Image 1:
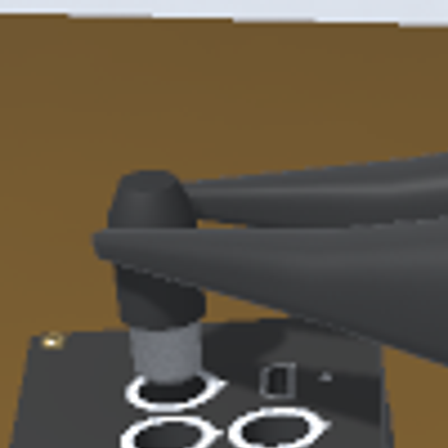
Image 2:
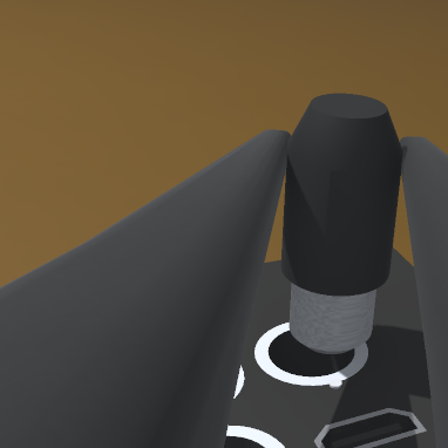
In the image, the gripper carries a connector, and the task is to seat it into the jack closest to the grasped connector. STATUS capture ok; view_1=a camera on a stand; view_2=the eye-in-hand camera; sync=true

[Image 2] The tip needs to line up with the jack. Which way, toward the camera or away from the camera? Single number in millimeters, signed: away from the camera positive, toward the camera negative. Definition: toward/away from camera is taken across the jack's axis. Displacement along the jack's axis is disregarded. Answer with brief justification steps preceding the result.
Image 2: tip at [329, 336], jack at [311, 350]
Image 1: tip at [169, 374], jack at [172, 389]
Let g be the gap along the axis, d the offset away from image 2's camera, and s the offset to the right in image 2
s ≈ 3.0 mm
In image 2 it looks 2.4 mm out along the axis: 0.82 g + 0.57 d - 0.01 s = 2.4
In image 1 it looks -0.2 mm across the axis (right is positive): -0.86 d + 0.5 s = -0.2
Solving: g = 1.6 mm, d = 2.0 mm
So: -2.0
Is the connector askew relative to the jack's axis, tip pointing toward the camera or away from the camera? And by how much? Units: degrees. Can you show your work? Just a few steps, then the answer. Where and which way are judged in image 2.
If it were straight, the connector would be seen about 56° from end-on
It's seen about 55° from end-on
Its rear end leans 56 - 55 = 1° toward the camera, so its tip points away from the camera
So: away, 1°
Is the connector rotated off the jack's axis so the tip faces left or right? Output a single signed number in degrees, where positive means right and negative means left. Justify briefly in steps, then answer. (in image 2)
Tip at [329, 336]
30 mm back along its center line: [342, 179]
If it were straight, that would be at [336, 177]
The difference has a component of 6.3 px right
At about 6.25 px/mm, that's 6.3 / 6.25 = 1.0 mm
Its rear end leans asin(1.0 / 30) = 2° that way, so its tip points left
So: -2
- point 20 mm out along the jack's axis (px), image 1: [159, 300]
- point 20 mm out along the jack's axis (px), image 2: [315, 247]
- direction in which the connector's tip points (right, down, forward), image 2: [-0.10, 0.92, 0.38]
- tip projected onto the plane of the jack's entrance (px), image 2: [329, 344]
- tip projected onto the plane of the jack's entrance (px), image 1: [170, 381]
